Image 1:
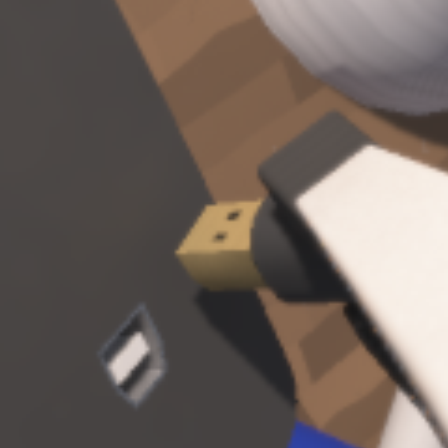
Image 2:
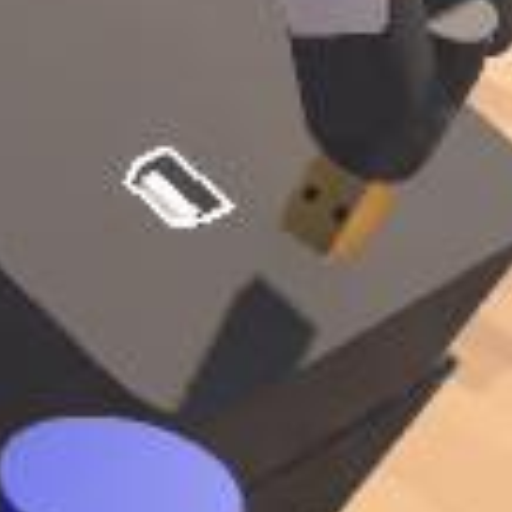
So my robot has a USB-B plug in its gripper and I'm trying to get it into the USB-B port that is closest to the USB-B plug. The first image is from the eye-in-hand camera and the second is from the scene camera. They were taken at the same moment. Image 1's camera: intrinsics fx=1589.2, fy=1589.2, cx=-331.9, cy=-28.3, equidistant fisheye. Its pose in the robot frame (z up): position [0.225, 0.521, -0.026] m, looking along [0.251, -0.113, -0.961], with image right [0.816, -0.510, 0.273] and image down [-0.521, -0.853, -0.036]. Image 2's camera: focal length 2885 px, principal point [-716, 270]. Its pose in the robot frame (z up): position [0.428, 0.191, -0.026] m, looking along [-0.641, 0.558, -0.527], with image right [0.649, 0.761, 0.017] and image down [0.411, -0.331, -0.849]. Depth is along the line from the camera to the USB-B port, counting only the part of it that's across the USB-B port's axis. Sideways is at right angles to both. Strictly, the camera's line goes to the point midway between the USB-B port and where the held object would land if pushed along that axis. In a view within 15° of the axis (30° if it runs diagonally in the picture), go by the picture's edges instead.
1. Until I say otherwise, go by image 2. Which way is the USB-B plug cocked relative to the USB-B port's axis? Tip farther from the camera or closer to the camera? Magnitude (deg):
1° closer
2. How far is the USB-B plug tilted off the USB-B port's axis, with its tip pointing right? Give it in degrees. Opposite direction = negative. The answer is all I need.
4
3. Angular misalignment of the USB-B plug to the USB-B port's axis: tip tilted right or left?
Right
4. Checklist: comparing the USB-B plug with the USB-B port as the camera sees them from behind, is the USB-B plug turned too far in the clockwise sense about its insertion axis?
No
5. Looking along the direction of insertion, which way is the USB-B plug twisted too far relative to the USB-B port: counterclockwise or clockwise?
counterclockwise
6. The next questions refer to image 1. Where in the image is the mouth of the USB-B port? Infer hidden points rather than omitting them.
[136, 358]
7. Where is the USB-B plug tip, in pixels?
[205, 251]
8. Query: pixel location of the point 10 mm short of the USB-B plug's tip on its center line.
[270, 247]
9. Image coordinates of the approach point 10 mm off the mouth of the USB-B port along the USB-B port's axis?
[203, 355]
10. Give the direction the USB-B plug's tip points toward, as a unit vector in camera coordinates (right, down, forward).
[-0.48, 0.17, 0.86]
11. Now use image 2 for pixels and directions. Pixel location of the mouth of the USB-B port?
[174, 189]
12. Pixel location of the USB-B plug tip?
[317, 229]
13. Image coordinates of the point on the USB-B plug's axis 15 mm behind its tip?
[381, 121]
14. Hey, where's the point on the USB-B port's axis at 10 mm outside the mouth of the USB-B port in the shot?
[217, 123]
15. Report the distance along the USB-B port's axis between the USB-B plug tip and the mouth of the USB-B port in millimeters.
4.6 mm
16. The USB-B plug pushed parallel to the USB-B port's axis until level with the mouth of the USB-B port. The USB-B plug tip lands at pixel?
[296, 259]
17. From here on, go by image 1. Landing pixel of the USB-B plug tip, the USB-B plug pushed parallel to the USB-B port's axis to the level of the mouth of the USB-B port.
[175, 254]
